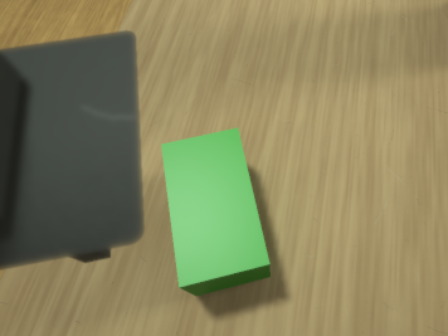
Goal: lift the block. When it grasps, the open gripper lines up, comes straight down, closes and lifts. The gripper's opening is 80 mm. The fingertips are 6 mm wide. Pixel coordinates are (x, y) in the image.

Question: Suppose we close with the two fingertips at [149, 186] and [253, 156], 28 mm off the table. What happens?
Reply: It's held firmly, and lifts cleanly.
